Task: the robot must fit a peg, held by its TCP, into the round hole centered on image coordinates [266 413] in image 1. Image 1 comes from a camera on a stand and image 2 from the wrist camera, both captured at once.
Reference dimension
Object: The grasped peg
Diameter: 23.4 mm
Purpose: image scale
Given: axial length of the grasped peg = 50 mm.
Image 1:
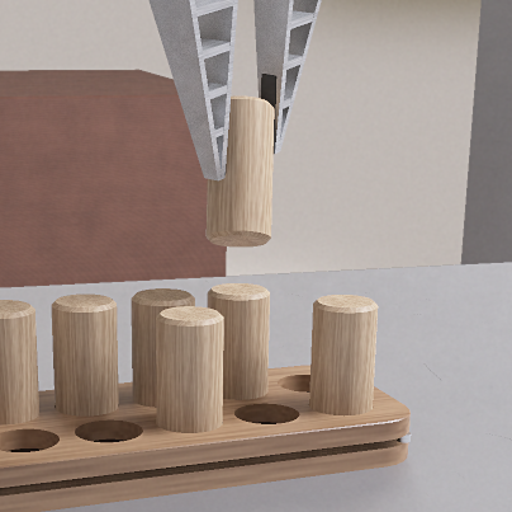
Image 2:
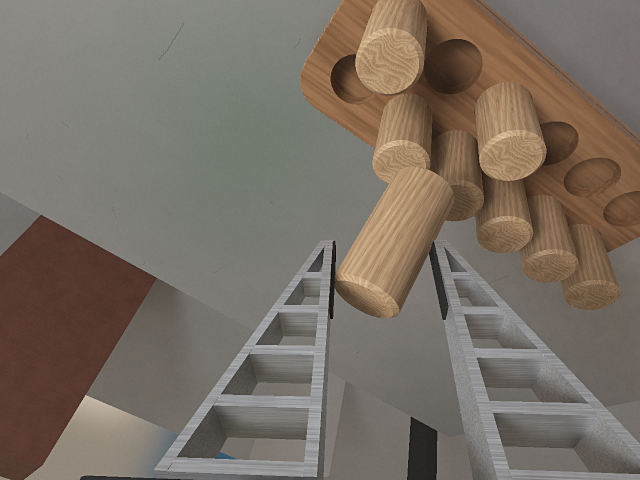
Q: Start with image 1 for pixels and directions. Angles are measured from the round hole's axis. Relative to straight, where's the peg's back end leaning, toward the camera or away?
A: It's leaning away from the camera.
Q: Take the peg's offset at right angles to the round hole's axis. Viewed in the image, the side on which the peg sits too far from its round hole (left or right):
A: Left
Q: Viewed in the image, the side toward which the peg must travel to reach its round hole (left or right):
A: Right
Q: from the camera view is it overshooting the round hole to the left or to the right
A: to the left
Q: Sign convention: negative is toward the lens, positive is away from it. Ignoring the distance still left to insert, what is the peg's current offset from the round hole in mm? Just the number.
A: 16.4
